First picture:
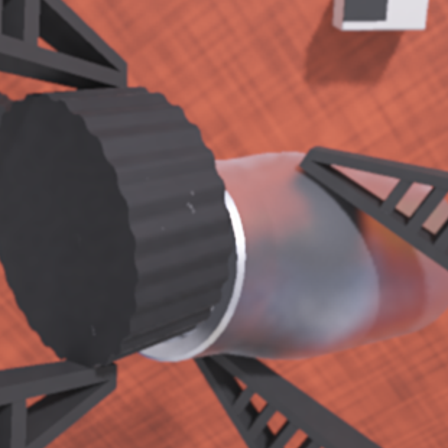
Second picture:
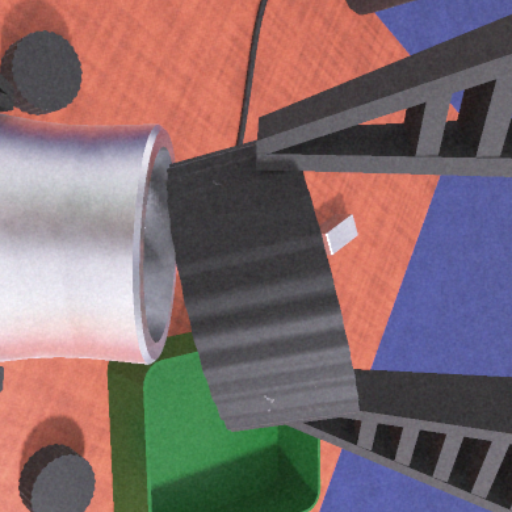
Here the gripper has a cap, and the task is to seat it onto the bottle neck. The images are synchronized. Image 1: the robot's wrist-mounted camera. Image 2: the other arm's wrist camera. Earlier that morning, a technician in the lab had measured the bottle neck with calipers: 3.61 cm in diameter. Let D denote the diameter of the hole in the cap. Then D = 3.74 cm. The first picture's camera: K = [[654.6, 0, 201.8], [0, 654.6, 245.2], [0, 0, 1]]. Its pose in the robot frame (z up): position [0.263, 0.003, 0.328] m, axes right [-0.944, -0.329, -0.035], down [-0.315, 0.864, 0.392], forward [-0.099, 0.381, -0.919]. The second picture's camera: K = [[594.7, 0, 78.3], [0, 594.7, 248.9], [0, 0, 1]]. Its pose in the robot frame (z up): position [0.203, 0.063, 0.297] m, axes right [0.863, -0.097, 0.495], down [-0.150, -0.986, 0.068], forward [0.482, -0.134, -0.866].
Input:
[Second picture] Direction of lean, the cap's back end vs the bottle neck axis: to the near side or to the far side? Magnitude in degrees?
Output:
Near side, 2°
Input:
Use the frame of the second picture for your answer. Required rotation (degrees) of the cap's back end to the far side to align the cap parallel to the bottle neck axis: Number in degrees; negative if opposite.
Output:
+2
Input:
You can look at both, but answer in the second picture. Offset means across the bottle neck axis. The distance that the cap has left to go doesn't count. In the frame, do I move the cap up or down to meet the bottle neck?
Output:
up
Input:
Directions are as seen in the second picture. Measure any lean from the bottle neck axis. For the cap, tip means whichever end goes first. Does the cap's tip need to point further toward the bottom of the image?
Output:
No
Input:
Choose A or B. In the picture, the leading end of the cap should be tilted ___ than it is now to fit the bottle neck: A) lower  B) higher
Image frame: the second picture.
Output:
B
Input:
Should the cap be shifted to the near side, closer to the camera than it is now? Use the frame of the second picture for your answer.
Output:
Yes
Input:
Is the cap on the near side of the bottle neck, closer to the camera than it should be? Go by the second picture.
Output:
No
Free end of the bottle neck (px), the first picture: [157, 257]
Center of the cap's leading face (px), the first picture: [143, 214]
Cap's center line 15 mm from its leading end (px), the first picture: [63, 232]
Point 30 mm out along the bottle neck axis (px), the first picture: [8, 259]
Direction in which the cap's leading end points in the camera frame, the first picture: [0.73, -0.21, 0.65]
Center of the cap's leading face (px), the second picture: [204, 293]
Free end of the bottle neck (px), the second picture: [162, 244]
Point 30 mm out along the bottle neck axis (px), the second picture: [379, 253]
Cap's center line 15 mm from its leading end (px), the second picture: [305, 272]
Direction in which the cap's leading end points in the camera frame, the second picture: [-0.93, 0.23, 0.30]
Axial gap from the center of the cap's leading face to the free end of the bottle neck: 6.3 mm
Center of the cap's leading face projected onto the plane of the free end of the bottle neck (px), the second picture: [162, 291]
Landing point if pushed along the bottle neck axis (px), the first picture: [169, 216]
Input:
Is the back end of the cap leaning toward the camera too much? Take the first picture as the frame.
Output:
No
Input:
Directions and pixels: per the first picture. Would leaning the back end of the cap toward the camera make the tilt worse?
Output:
No
